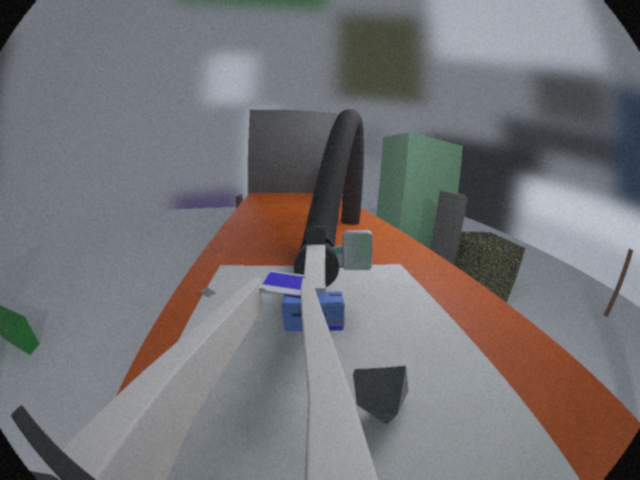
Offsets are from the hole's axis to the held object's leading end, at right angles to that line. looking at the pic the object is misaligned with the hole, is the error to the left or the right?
to the left

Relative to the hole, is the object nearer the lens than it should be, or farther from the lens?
Nearer

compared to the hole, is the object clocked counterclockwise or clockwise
clockwise

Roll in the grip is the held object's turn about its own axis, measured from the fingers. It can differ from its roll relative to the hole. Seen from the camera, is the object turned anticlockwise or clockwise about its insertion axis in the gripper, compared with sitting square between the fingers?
Clockwise

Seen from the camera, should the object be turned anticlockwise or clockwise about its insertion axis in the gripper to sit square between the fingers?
Anticlockwise

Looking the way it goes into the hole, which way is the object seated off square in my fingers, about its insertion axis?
Clockwise
